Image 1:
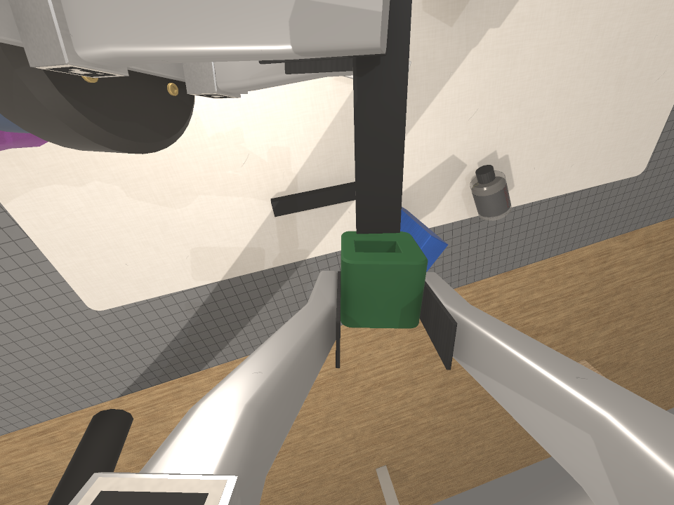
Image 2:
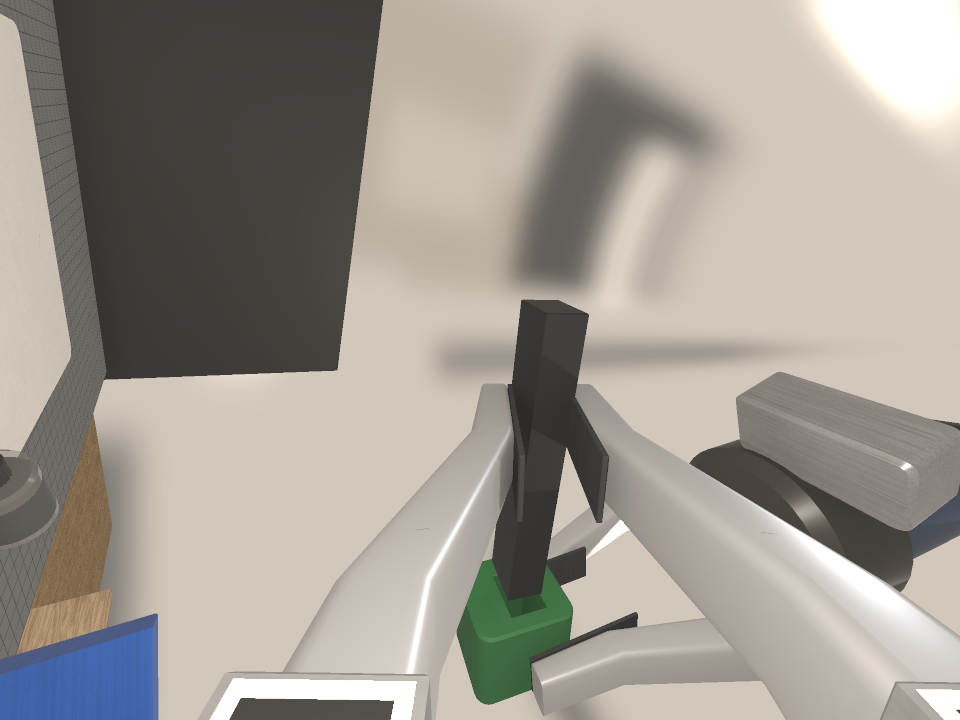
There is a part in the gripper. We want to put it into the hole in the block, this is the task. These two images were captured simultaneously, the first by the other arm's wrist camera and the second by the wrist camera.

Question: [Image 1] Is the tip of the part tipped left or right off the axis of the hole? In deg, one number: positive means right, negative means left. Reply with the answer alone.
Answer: 3

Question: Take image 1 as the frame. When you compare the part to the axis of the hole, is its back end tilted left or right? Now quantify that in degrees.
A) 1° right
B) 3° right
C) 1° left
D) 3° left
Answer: D

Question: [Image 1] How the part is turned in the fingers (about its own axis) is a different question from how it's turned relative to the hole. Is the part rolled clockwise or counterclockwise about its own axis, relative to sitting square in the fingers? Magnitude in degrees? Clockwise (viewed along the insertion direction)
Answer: counterclockwise, 17°

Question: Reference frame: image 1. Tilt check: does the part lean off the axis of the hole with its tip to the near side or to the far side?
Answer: far side

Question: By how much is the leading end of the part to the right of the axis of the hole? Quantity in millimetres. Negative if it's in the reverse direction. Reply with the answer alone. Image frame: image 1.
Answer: -0.5

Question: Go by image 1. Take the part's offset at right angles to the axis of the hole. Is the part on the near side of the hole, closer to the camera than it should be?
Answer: No

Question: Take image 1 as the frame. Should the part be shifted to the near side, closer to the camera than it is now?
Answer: Yes

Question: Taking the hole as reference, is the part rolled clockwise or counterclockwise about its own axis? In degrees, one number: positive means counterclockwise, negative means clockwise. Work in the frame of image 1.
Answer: -2
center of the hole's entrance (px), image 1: (377,245)
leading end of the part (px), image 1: (376,228)
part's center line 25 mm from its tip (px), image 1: (377,156)
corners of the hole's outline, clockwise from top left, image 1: (354,240), (396,240), (402,252), (356,251)
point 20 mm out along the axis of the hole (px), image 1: (380,191)
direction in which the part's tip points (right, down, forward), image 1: [0.05, 0.90, 0.43]
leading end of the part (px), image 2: (515,577)
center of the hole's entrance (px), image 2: (518,590)
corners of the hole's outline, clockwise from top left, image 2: (493,575), (525,567), (546,606), (512,617)
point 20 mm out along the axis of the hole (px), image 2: (522,540)
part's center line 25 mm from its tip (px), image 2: (524,513)
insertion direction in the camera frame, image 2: [-0.02, 0.95, 0.30]
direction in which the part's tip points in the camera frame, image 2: [-0.08, 0.94, 0.33]
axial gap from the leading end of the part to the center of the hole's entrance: 6.2 mm
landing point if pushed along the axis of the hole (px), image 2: (514,592)
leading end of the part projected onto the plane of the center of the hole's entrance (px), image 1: (375,244)
